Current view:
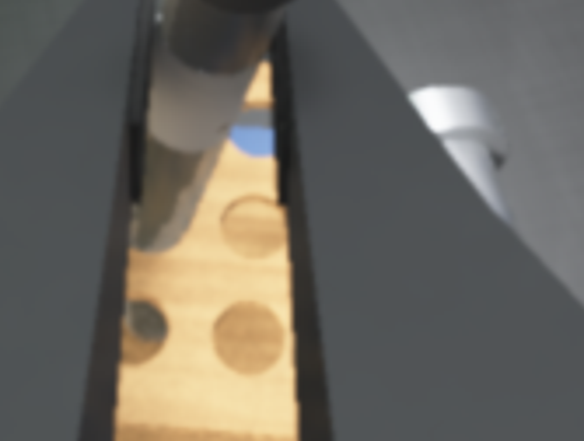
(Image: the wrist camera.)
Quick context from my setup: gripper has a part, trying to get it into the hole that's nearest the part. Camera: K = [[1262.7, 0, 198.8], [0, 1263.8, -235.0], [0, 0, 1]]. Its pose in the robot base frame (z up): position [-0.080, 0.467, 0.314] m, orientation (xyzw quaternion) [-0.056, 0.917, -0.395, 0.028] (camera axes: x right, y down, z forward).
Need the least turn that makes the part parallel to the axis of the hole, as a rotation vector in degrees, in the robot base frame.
[11, 9, 0]
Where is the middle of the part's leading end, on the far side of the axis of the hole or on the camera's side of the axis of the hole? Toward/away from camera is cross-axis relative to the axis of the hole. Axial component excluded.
camera's side
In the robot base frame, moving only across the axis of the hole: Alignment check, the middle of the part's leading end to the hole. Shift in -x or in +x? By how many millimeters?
+x, 5 mm
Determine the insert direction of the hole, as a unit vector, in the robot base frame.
[0.00, 0.00, -1.00]
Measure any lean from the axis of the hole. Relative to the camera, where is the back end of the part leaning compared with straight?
Toward the camera
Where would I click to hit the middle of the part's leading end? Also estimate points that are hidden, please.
(152, 214)
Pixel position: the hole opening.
(132, 327)
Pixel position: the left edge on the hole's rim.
(96, 332)
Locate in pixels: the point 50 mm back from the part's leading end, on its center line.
(190, 99)
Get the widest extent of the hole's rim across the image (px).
75 px
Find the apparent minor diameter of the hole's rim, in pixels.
72 px
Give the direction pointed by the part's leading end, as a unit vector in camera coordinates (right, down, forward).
[-0.12, 0.57, 0.81]
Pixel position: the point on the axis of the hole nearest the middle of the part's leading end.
(119, 201)
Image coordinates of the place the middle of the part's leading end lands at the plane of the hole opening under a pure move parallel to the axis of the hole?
(160, 340)
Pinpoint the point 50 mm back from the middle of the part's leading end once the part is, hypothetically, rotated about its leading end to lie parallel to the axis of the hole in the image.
(139, 22)
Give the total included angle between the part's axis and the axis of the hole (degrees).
14 deg
